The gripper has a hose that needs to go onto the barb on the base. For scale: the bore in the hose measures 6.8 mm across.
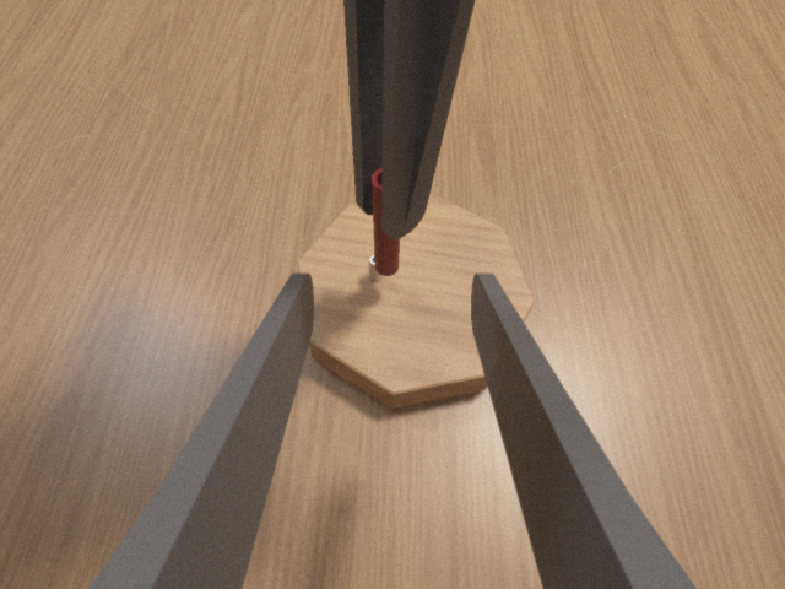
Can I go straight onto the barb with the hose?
No. Shift the hose 4.8 mm left and 5.3 mm to the far side. Then slide it straight on.
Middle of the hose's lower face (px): [386, 266]
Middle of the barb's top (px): [375, 260]
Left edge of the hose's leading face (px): [374, 266]
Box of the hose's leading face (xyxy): [374, 256, 398, 276]
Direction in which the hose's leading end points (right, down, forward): [-0.01, 0.51, 0.86]
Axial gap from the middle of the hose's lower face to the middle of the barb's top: 3.1 mm
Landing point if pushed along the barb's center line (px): [386, 270]
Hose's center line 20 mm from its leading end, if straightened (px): [388, 236]
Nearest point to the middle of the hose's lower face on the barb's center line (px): [375, 255]
